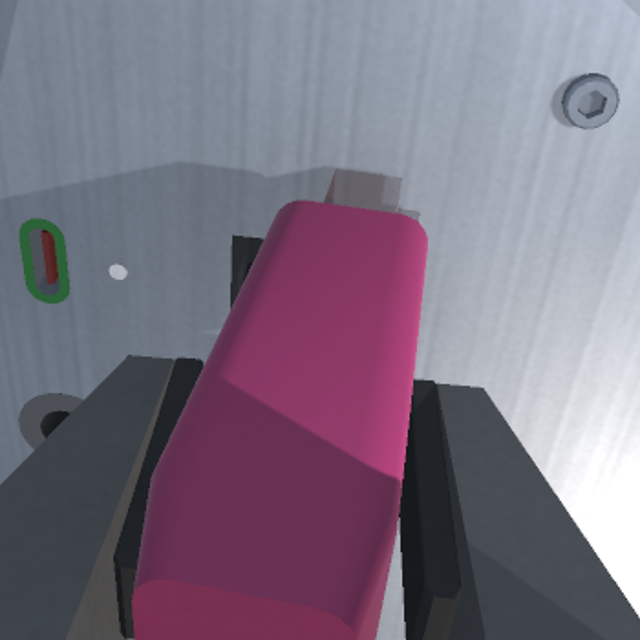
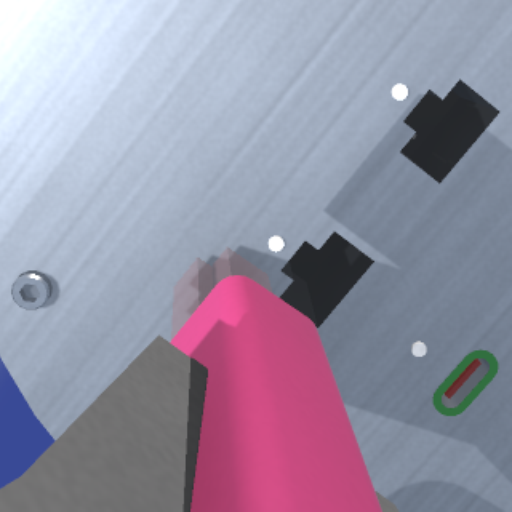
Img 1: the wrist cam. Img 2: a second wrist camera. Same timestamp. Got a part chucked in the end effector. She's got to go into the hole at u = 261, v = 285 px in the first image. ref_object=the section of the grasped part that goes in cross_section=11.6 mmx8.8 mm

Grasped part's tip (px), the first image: (362, 224)
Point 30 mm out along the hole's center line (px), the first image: (212, 477)
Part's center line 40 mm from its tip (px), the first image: (287, 507)
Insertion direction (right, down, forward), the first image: [0.09, -0.56, 0.83]
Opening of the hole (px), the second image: (326, 280)
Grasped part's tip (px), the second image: (220, 293)
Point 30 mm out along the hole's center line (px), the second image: (373, 422)
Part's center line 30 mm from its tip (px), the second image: (235, 464)
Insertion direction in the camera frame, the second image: [-0.02, -0.17, 0.99]
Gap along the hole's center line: 1.4 mm
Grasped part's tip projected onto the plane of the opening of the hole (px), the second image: (220, 289)
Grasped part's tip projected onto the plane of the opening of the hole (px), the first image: (363, 218)
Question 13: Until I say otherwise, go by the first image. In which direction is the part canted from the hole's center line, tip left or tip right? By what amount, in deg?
Right, 5°
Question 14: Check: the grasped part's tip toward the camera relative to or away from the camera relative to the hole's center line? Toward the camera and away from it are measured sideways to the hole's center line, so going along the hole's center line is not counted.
Toward
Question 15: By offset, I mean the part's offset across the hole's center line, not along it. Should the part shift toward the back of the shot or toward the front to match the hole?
Toward the back
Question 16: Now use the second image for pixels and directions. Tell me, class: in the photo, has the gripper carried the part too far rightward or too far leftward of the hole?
It has carried it too far leftward.
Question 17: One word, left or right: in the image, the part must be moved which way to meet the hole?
right
